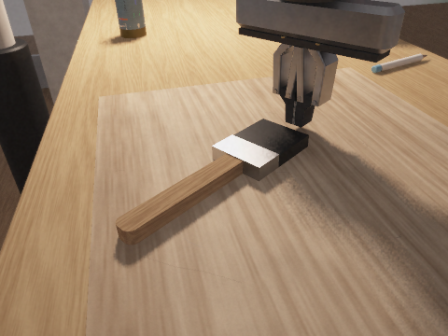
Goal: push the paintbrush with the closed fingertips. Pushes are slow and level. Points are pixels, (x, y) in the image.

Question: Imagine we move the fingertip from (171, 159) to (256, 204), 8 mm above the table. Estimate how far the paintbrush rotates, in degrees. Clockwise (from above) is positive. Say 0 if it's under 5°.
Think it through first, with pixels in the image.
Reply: In the image, it goes mostly right.
The center of mass is at (234, 163).
The push's line passes below the center of mass.
Pushing right, below the center of mass, turns it counterclockwise.
Answer: -43
